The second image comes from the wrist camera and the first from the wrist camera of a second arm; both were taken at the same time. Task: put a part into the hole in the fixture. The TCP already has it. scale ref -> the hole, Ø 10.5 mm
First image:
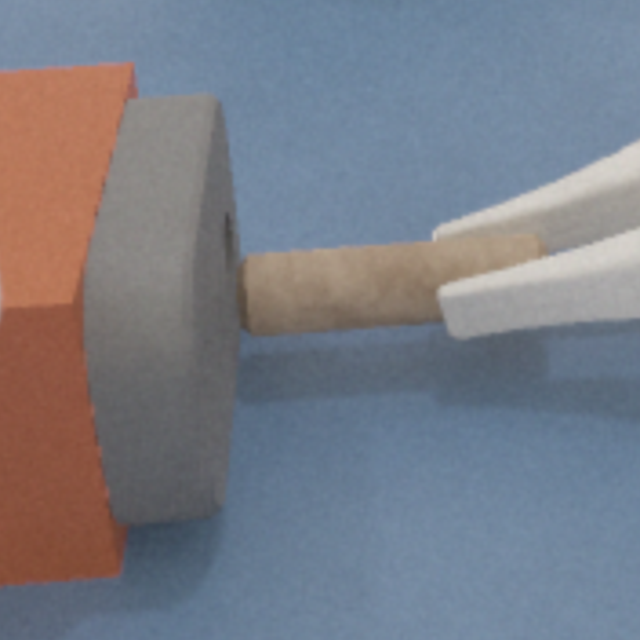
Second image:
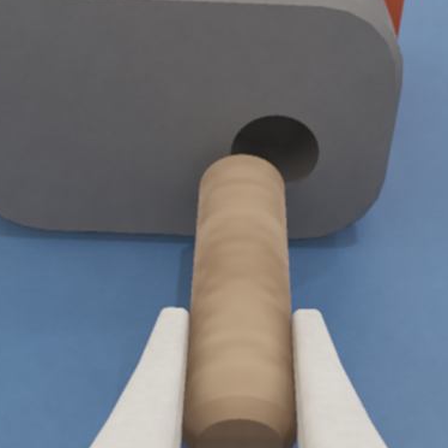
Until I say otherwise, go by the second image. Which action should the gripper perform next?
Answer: Move the part 4.0 mm right and 3.5 mm towards the camera. Then guide it straight in.
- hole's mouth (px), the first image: (229, 254)
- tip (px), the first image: (239, 296)
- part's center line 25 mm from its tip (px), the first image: (441, 281)
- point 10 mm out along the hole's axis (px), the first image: (309, 249)
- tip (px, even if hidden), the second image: (242, 183)
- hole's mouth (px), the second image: (274, 153)
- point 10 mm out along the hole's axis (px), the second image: (276, 204)
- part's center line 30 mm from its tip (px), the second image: (240, 373)
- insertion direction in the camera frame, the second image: [0.01, -0.63, 0.78]
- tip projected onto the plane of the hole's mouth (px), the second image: (242, 178)
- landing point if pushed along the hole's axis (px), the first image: (230, 297)
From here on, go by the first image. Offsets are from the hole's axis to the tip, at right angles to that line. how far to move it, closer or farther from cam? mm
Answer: farther, 1.1 mm
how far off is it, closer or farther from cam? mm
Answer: closer, 1.1 mm
